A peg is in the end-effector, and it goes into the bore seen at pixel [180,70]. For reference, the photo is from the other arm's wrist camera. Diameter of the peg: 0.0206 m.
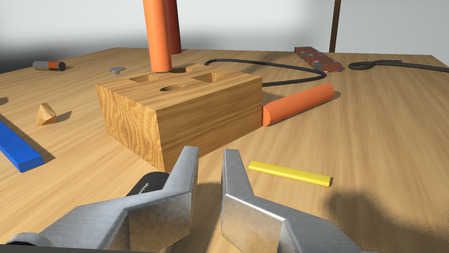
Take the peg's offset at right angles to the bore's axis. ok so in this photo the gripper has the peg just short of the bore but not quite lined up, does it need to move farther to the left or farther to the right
farther to the right
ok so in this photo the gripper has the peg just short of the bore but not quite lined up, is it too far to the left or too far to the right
too far to the left
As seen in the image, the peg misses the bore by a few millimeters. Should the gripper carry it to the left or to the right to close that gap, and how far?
To the right, 18.5 mm
